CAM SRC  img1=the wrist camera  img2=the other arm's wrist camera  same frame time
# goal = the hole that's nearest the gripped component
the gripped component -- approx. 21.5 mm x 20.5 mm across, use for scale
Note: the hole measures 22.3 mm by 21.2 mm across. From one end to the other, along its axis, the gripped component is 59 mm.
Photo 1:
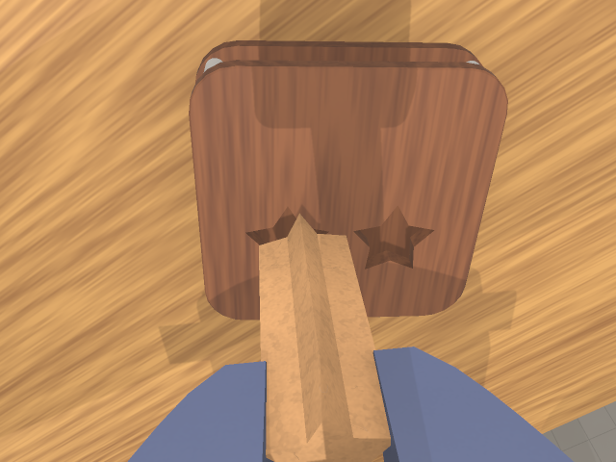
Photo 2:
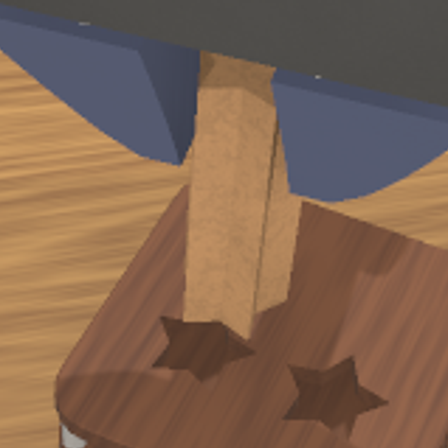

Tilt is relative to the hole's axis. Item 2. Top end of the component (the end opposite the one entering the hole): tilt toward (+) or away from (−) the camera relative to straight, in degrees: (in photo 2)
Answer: -2°
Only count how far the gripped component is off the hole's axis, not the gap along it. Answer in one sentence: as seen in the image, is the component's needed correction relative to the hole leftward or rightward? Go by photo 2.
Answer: Its needed correction is leftward.
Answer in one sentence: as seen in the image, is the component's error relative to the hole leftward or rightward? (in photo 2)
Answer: Its error is rightward.
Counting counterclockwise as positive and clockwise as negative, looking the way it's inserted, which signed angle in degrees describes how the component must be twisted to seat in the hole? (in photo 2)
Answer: -6°
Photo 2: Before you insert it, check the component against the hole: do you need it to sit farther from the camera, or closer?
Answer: Closer
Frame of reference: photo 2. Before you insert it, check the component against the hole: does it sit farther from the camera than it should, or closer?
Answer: Farther
